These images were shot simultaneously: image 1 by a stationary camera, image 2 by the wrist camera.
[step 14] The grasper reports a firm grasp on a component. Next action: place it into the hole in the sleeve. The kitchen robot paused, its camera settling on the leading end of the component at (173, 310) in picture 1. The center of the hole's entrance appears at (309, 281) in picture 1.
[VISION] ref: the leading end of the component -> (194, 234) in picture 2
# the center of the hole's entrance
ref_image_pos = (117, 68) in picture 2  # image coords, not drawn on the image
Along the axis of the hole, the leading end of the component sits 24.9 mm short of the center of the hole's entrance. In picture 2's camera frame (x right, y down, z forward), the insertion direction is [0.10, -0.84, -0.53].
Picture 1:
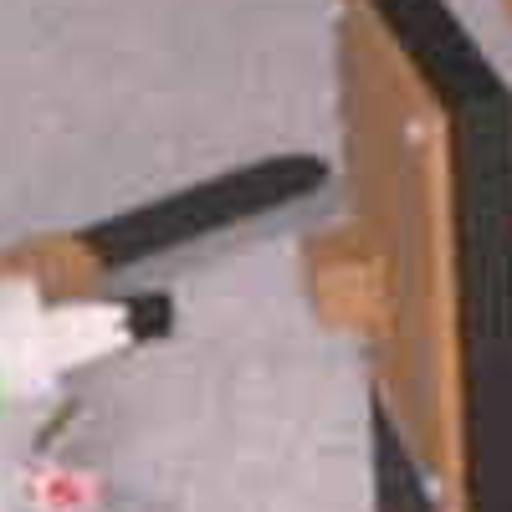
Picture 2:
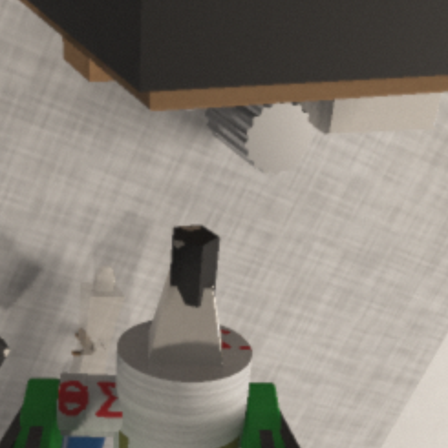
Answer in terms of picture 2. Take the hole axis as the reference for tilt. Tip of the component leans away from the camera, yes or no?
No
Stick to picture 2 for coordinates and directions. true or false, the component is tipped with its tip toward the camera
true
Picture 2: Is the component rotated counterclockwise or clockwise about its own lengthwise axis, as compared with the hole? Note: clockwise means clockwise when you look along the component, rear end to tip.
Counterclockwise
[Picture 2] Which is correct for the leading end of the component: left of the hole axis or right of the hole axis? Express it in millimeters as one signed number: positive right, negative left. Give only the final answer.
12.1
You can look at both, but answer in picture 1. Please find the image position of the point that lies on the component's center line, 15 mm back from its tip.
(81, 328)
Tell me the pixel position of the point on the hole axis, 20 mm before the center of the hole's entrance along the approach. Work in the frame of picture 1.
(190, 299)
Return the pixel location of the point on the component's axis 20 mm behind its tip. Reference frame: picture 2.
(185, 341)
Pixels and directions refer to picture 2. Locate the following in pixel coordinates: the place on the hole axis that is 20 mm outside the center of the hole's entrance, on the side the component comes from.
(116, 199)
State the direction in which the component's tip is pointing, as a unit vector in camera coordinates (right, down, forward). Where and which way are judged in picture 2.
[0.12, -0.82, -0.56]
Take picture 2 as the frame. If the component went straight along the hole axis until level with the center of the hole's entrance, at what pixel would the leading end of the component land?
(202, 76)
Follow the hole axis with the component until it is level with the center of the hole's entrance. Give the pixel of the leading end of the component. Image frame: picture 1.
(325, 287)
